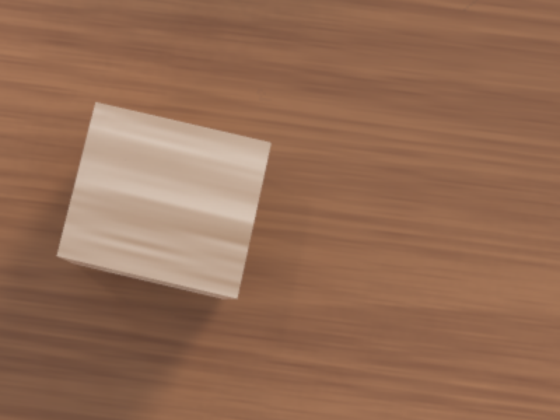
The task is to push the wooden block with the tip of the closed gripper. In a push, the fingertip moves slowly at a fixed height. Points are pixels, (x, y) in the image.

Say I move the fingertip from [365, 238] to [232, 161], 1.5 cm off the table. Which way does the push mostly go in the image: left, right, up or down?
left

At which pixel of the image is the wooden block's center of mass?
[164, 207]

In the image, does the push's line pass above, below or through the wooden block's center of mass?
Above it

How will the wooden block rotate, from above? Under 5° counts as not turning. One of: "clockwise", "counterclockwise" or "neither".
counterclockwise
